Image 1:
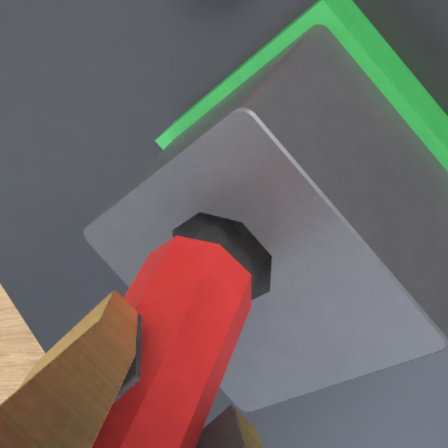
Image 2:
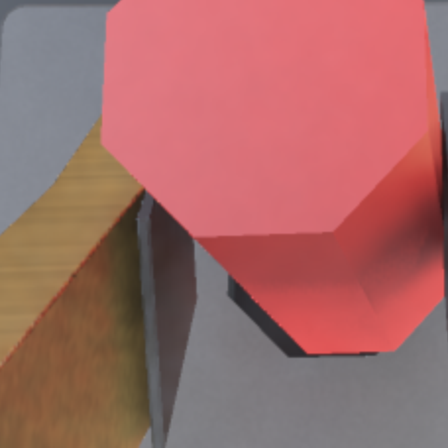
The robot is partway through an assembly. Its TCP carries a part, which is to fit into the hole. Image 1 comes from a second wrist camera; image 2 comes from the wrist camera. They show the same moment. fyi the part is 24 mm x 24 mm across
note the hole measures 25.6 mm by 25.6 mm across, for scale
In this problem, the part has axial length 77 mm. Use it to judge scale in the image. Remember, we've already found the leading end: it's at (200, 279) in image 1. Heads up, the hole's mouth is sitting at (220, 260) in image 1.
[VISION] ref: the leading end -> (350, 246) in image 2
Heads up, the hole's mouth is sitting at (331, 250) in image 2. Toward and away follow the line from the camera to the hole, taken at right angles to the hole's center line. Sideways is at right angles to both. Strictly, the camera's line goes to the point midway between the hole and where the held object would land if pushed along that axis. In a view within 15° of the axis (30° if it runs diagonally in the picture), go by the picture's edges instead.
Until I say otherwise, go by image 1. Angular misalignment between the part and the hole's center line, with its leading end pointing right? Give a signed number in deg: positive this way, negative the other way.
-6
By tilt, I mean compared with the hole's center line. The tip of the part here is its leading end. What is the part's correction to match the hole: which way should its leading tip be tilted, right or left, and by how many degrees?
Right, 6 degrees
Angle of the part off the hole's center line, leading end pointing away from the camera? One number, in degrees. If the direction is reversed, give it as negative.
-2
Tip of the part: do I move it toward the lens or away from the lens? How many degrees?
Away from the lens, 2°
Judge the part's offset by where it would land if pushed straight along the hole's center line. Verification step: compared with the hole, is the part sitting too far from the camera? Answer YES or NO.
NO
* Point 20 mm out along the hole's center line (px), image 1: (184, 311)
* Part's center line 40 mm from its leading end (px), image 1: (129, 423)
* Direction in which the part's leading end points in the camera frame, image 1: [0.39, -0.59, 0.71]
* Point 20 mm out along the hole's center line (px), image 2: (335, 219)
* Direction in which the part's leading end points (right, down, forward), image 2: [0.05, 0.39, 0.92]
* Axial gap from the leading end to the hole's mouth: 11 mm
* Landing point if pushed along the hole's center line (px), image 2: (346, 262)
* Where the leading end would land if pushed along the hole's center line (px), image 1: (219, 252)
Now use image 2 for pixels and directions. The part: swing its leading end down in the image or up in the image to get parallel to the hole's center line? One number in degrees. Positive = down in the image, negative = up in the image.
0
